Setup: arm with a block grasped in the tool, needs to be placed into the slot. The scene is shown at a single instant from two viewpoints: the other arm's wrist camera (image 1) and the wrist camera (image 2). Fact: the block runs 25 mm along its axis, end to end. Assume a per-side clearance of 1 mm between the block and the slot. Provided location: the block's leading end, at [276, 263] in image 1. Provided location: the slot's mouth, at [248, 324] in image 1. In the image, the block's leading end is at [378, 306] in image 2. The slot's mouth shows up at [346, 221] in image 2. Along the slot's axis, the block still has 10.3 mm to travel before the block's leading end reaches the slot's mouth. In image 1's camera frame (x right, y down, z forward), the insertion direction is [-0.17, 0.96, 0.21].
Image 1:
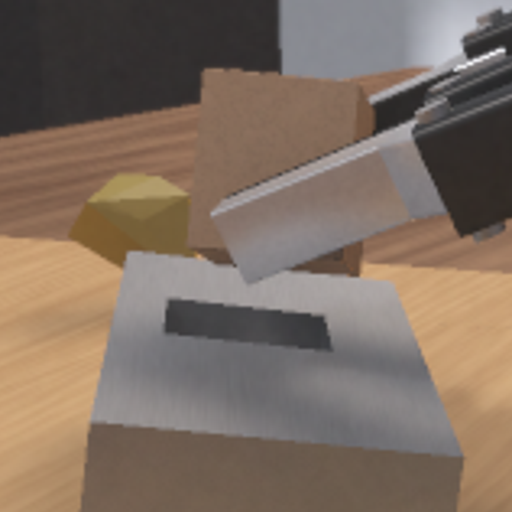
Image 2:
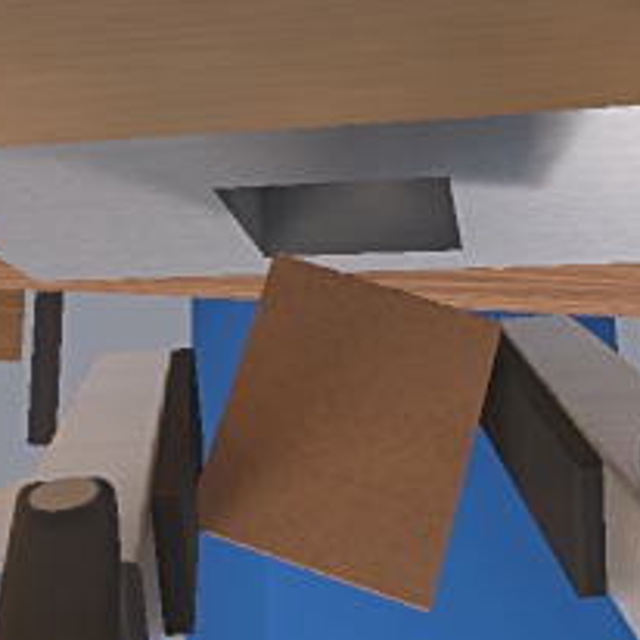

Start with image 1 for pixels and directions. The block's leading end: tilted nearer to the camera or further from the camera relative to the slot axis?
Nearer

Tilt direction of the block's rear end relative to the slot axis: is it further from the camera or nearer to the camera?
Further

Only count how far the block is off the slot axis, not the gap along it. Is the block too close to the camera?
Yes.

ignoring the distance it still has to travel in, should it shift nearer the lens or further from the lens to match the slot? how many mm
further from the lens, 3.7 mm

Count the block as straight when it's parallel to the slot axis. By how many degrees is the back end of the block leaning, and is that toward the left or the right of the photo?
2°, toward the left.

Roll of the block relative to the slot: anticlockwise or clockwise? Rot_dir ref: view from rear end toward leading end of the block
Clockwise

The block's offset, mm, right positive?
3.0 mm

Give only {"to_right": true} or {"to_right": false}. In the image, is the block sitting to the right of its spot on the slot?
{"to_right": true}
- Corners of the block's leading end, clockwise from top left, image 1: [186, 247], [342, 260], [360, 277], [215, 265]
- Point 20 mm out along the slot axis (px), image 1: [264, 190]
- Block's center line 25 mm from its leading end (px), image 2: [305, 557]
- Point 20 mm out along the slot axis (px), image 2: [345, 408]
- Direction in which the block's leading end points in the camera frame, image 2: [0.31, -0.90, 0.30]
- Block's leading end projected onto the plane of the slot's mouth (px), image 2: [377, 211]
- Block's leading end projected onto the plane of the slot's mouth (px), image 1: [268, 332]
